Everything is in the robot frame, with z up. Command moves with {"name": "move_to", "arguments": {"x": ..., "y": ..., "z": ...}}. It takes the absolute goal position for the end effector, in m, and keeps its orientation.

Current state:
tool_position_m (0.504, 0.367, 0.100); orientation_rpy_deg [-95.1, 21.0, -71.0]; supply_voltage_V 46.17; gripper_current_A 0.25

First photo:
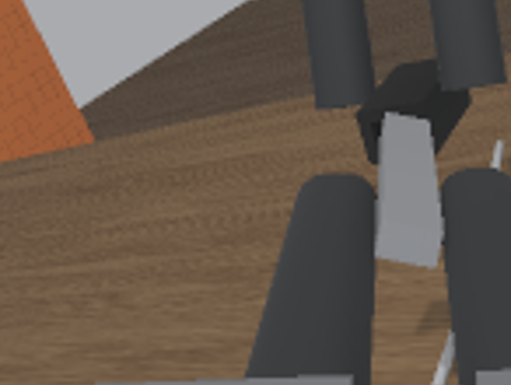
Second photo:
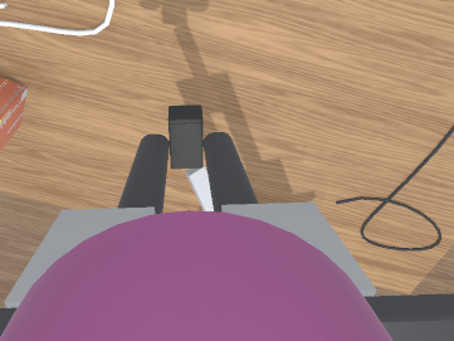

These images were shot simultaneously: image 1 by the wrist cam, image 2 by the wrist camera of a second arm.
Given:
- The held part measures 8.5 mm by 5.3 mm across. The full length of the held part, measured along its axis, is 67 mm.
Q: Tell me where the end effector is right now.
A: (0.504, 0.367, 0.100)
